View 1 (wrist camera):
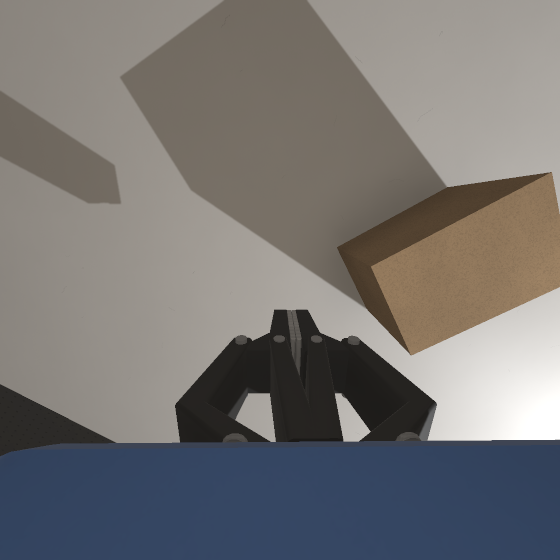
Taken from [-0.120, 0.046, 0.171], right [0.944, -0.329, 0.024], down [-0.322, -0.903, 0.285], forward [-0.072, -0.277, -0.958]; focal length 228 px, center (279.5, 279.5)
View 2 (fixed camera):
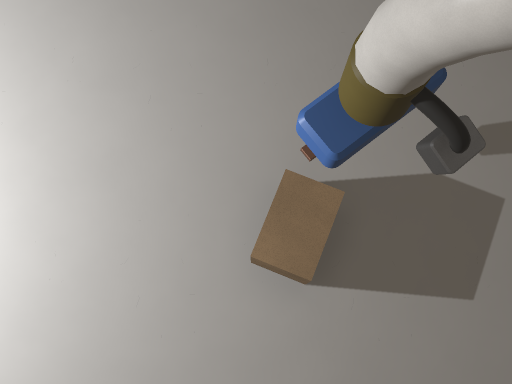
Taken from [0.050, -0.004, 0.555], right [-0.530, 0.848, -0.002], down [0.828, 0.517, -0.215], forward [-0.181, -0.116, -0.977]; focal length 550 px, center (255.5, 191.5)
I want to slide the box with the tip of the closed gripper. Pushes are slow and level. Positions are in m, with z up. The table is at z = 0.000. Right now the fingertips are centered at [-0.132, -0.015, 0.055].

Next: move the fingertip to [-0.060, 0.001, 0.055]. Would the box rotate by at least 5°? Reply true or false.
true

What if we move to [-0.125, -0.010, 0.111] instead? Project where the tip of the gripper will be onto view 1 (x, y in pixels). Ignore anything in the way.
[319, 387]

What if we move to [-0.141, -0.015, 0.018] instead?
[275, 305]

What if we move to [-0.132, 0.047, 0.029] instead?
[254, 217]

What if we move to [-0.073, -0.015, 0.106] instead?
[470, 344]

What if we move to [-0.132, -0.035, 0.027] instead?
[296, 330]

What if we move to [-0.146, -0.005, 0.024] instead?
[263, 297]

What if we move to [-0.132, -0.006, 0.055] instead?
[285, 311]
